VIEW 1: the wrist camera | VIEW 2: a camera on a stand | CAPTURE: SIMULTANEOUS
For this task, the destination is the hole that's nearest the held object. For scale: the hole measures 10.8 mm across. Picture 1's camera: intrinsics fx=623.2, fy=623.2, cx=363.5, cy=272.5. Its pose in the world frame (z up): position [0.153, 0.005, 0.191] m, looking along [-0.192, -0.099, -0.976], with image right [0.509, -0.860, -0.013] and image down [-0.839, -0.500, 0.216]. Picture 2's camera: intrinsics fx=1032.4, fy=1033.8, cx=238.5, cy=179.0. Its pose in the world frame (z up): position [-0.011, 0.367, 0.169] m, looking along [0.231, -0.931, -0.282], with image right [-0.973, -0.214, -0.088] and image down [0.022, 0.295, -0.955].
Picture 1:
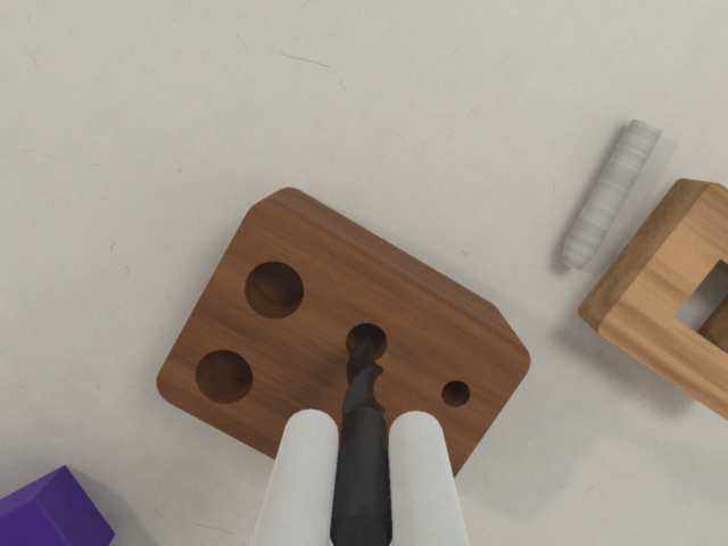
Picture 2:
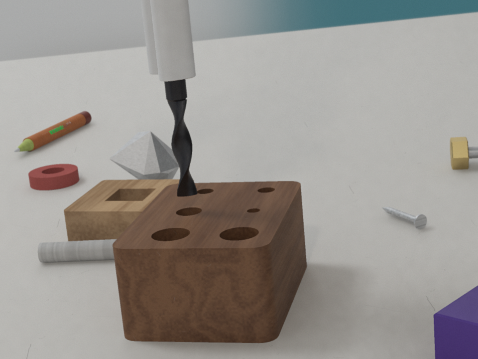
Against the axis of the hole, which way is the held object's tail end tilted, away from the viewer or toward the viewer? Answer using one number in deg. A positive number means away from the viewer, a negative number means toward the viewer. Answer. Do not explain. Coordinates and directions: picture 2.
0.1
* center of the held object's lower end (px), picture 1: [365, 352]
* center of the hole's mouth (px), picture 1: [366, 343]
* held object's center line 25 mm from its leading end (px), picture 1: [364, 393]
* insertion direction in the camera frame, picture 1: [0.01, -0.22, 0.98]
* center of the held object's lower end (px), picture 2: [187, 194]
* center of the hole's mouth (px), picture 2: [188, 211]
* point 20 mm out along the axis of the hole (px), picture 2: [183, 164]
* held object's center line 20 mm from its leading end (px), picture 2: [182, 147]
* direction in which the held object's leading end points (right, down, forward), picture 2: [0.09, 0.96, 0.28]
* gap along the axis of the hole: 7.2 mm
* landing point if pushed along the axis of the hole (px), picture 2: [189, 211]
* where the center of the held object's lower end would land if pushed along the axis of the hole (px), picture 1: [365, 343]
